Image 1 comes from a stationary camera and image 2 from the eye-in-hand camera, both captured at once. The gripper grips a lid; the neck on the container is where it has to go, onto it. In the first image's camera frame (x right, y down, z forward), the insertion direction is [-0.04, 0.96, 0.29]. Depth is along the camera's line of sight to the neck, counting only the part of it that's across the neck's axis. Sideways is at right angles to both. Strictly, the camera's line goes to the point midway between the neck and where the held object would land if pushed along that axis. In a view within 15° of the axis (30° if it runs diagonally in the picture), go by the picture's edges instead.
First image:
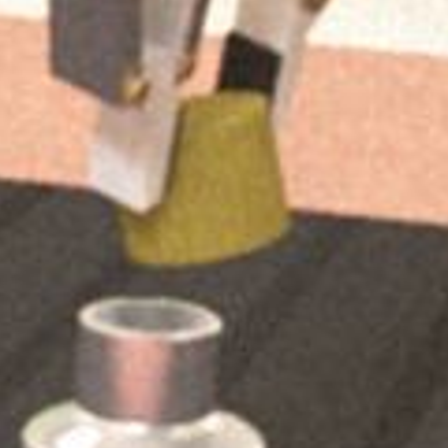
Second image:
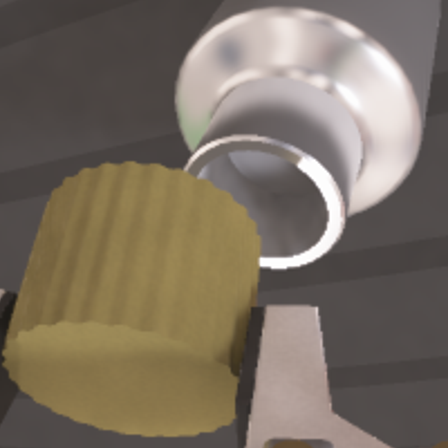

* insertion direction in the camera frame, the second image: [0.19, -0.54, 0.82]
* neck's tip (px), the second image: (260, 207)
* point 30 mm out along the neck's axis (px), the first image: (158, 167)
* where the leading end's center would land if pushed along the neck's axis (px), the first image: (204, 309)
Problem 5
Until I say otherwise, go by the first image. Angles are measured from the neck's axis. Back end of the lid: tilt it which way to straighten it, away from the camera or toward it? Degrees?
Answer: Away from the camera, 2.7°
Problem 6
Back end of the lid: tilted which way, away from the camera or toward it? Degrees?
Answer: Toward the camera, 2.7°
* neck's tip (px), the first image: (150, 317)
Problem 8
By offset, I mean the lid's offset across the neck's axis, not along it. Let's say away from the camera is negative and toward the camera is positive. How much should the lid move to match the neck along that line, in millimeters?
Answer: +8.1 mm
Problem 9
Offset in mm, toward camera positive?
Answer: -8.1 mm
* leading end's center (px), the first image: (209, 236)
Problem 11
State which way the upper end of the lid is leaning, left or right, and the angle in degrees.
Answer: Left, 13.8 degrees
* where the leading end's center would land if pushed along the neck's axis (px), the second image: (184, 176)
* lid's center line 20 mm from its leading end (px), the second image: (129, 355)
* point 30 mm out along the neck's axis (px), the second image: (204, 348)
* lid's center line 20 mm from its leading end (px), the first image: (190, 140)
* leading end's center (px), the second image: (151, 237)
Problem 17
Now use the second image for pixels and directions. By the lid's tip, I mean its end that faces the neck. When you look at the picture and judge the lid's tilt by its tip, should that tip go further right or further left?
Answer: The tip should go further right.
